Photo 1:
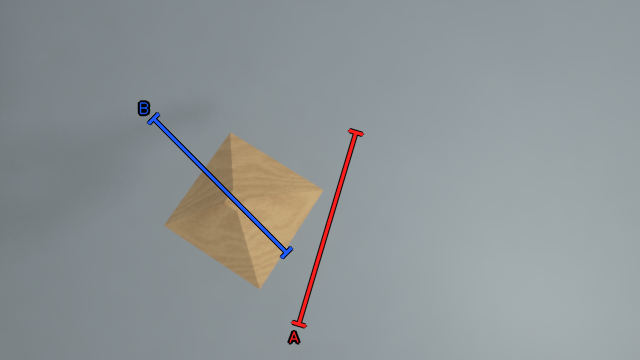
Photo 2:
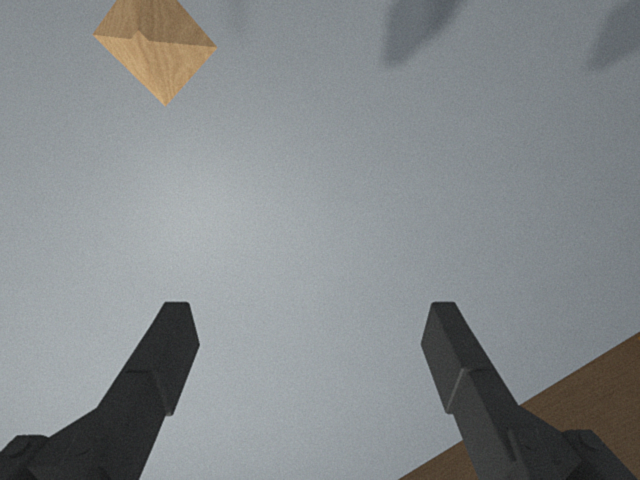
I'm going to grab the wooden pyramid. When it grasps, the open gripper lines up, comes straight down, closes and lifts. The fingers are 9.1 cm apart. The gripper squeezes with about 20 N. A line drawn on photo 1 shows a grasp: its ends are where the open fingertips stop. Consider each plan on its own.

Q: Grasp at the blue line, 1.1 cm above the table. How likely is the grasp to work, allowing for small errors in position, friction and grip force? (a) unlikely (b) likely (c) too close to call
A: a

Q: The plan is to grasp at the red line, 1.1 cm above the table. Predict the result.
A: The fingers miss it, and close on air.
